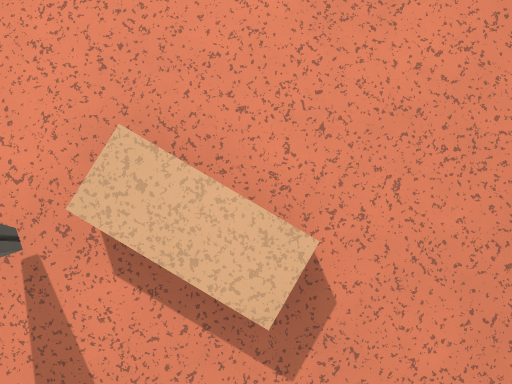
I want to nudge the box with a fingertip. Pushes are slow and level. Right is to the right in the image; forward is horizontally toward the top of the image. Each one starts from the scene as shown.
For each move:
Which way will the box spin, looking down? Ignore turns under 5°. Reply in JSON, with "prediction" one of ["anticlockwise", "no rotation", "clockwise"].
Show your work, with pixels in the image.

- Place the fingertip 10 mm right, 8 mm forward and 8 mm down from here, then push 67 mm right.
Center of mass: (197, 226)
Path: (38, 227) to (163, 226)
The line of the push goes through the center of mass.
The fingertip meets that side 59° from head-on, so it slides along it, and the force ends up left of the center of mass.
That turns it clockwise.
Answer: {"prediction": "clockwise"}

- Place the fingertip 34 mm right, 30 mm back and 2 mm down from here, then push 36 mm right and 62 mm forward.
Center of mass: (197, 226)
Path: (77, 299) to (150, 180)
Looking along the push, its line passes 34 mm left of the center of mass.
Pushing on the left turns it clockwise.
Answer: {"prediction": "clockwise"}

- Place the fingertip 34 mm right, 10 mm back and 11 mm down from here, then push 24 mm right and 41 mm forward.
Center of mass: (197, 226)
Path: (84, 260) to (131, 184)
Looking along the push, its line passes 45 mm left of the center of mass.
Pushing on the left turns it clockwise.
Answer: {"prediction": "clockwise"}

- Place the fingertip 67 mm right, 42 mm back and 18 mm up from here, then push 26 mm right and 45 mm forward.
Center of mass: (197, 226)
Path: (131, 331) to (188, 235)
The line of the push goes through the center of mass.
That leaves almost no lever to turn it.
Answer: {"prediction": "no rotation"}

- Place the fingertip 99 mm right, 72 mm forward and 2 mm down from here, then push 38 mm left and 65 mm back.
Center of mass: (197, 226)
Path: (205, 106) to (130, 229)
Looking along the push, its line passes 30 mm right of the center of mass.
Pushing on the right turns it counterclockwise.
Answer: {"prediction": "anticlockwise"}

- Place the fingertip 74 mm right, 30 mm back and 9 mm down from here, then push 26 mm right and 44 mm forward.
Center of mass: (197, 226)
Path: (157, 298) to (206, 215)
The line of the push goes through the center of mass.
That leaves almost no lever to turn it.
Answer: {"prediction": "no rotation"}
